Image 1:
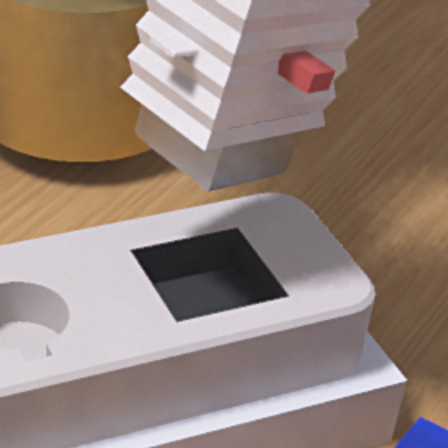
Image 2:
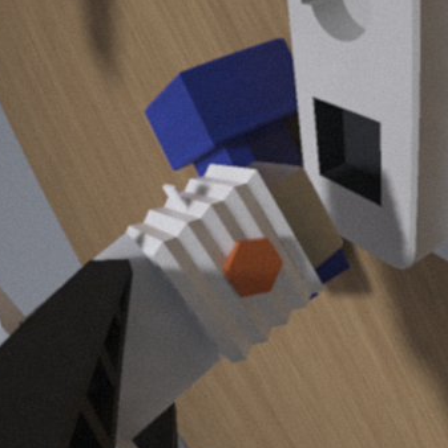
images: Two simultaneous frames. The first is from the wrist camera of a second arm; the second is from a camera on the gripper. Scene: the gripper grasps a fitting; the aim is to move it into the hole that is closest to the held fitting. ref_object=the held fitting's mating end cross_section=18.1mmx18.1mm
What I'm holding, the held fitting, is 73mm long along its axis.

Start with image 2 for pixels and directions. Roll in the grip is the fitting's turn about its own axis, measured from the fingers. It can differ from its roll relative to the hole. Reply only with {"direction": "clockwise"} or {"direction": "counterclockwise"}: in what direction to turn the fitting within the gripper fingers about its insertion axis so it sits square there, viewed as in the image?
{"direction": "clockwise"}
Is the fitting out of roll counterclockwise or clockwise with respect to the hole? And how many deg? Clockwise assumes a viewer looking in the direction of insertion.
counterclockwise, 18°
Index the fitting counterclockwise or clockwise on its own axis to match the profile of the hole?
clockwise
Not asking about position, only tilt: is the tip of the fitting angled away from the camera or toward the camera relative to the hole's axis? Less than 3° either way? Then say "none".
toward
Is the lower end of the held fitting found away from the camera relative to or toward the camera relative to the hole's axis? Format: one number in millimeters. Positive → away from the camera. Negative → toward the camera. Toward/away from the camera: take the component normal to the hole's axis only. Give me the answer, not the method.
-4.1
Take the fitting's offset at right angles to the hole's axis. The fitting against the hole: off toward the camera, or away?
toward the camera
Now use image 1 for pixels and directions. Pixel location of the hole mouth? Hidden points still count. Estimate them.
(208, 272)
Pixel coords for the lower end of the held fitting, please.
(209, 155)
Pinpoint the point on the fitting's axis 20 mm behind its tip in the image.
(246, 38)
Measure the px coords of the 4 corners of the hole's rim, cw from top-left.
(129, 249), (237, 227), (290, 296), (176, 322)
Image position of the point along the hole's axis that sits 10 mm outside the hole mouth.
(213, 223)
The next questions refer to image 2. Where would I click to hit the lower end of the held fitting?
(299, 199)
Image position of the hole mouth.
(347, 150)
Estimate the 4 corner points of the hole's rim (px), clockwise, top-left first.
(312, 96), (380, 122), (381, 207), (319, 175)
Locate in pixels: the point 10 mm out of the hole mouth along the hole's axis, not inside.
(312, 167)
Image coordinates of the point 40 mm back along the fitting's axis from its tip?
(139, 330)
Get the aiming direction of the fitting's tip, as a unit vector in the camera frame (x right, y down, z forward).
[0.72, -0.65, 0.26]
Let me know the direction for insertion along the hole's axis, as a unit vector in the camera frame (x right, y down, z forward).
[0.75, -0.51, 0.42]
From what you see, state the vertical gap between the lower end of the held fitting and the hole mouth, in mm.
18.8 mm
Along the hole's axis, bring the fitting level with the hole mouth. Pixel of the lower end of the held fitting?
(367, 165)
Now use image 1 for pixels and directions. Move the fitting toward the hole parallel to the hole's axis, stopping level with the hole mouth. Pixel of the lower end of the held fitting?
(200, 250)
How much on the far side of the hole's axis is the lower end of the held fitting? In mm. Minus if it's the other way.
6.1
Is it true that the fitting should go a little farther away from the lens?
No
